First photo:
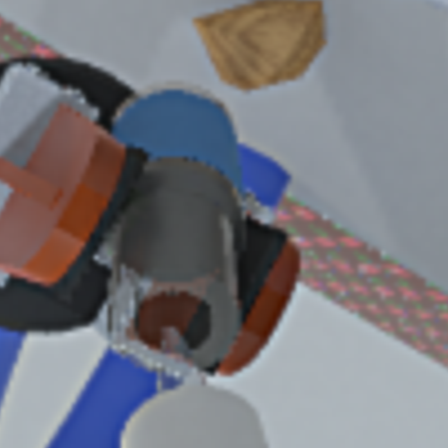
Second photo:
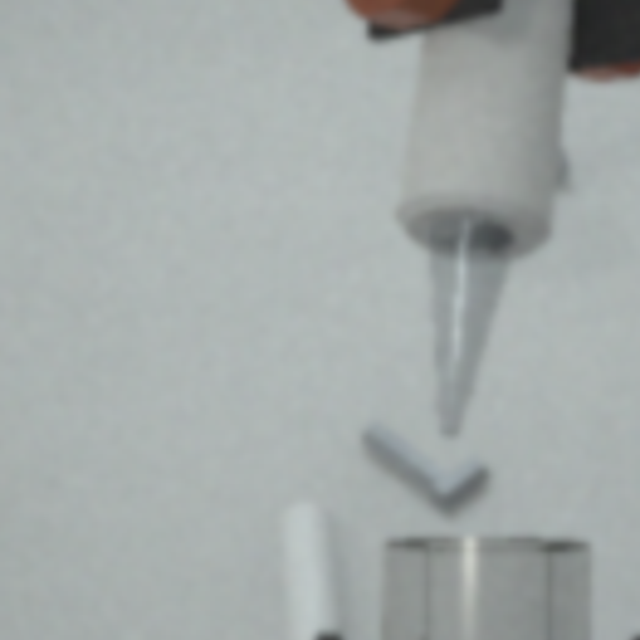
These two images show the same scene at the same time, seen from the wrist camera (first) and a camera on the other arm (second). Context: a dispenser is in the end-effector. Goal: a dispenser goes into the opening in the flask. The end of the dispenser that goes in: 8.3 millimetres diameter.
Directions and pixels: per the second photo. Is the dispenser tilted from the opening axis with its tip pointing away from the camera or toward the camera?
toward
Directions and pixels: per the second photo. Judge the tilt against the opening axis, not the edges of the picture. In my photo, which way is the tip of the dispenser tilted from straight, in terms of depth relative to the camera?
Toward the camera
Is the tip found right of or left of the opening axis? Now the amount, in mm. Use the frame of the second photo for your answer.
left, 3 mm
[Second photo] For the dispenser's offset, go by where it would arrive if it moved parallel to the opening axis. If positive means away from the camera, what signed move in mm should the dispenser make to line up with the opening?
-5 mm
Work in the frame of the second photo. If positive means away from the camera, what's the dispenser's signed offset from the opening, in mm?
+5 mm
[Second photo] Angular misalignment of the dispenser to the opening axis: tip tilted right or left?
left
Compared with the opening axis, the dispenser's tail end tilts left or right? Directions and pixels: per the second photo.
right
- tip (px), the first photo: (170, 331)
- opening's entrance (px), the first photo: (173, 323)
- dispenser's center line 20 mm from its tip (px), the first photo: (192, 440)
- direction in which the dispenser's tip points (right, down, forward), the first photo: [-0.15, -0.42, 0.90]
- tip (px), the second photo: (448, 434)
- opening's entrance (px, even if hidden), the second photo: (487, 545)
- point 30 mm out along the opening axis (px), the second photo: (491, 204)
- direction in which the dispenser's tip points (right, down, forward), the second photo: [-0.11, 0.90, -0.42]
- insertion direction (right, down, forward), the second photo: [-0.01, 0.93, -0.36]
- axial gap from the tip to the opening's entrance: 10 mm
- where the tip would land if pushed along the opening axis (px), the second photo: (446, 549)
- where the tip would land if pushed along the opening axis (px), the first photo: (170, 284)
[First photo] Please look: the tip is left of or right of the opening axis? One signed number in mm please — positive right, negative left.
0
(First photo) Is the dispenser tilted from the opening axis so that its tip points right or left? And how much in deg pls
left, 7°
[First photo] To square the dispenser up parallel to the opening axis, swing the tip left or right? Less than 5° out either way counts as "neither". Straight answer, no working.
right
